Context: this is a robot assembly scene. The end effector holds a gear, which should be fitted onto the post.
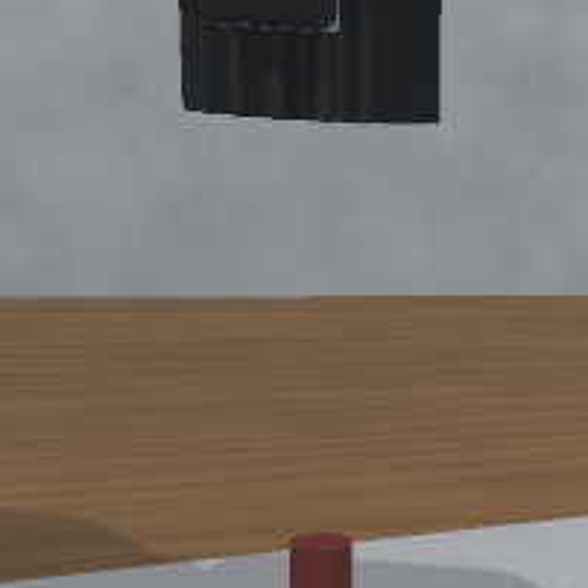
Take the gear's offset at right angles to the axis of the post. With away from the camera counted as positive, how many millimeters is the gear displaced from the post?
6 mm
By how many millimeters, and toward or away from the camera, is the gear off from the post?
6 mm away from the camera.
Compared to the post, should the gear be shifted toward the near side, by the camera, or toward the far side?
Toward the near side, 6 mm.
